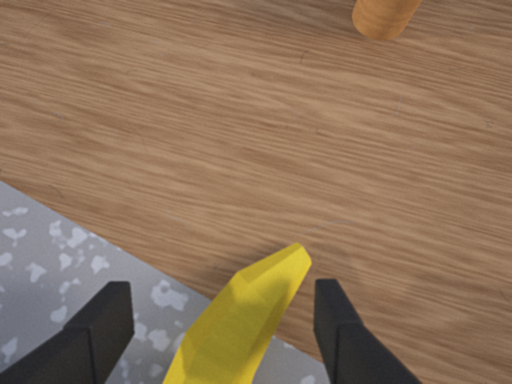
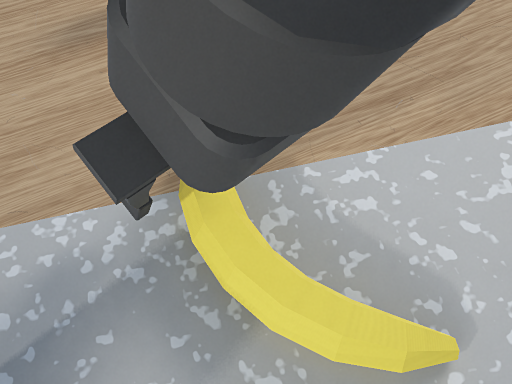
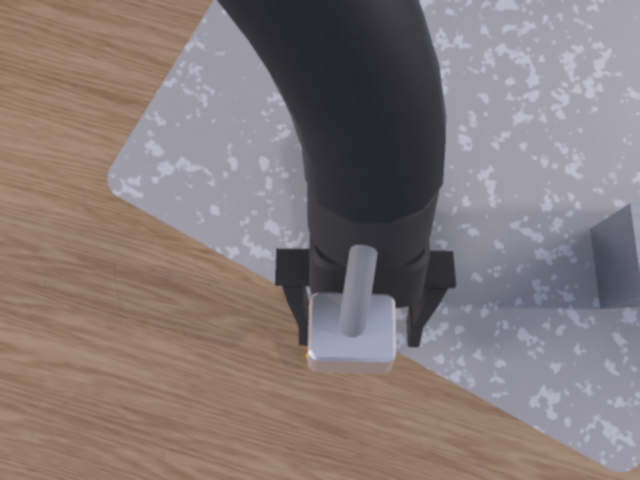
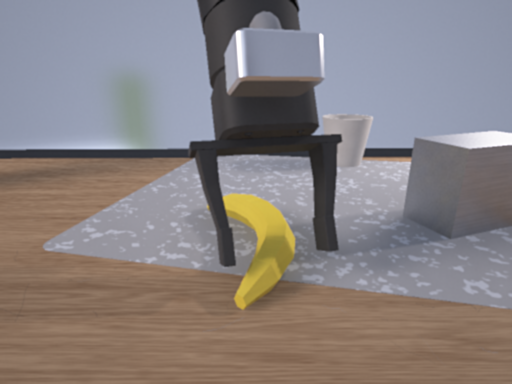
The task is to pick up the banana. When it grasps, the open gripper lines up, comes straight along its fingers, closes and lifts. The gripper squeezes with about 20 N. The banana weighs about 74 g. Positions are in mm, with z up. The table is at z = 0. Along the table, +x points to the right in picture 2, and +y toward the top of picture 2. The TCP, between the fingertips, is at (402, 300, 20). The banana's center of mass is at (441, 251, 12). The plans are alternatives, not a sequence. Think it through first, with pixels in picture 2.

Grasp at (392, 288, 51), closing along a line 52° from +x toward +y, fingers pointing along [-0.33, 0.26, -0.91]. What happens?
Open fingertips: (100, 185) and (201, 98)
Their height above the table: 51 mm
Way in: clear.
Between the pads: nothing. They close 30 mm short of it.
Answer: The fingers miss it, and close on air.

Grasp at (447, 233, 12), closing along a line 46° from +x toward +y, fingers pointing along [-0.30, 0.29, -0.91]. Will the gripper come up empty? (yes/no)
Open fingertips: (229, 343) and (324, 246)
Their height above the table: 12 mm
Way in: clear.
The fingers overlap it by 19 mm from their tips.
Width at the pads: 30 mm
Once gripped, the pads press on it about 10° from head-on.
Weight: about 74 g
Center of mass: (266, 255)
The pads can hold that.
Answer: no

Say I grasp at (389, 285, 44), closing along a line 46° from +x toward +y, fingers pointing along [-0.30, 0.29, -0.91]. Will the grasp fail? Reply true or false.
Open fingertips: (91, 197) and (201, 117)
Their height above the table: 44 mm
Way in: clear.
Between the pads: nothing. They close 21 mm short of it.
Answer: true

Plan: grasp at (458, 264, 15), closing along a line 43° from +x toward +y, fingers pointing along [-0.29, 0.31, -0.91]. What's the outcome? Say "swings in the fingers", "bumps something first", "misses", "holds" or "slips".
Open fingertips: (253, 268) and (344, 189)
Their height above the table: 15 mm
Way in: a finger hits the banana at (274, 285).
Answer: bumps something first
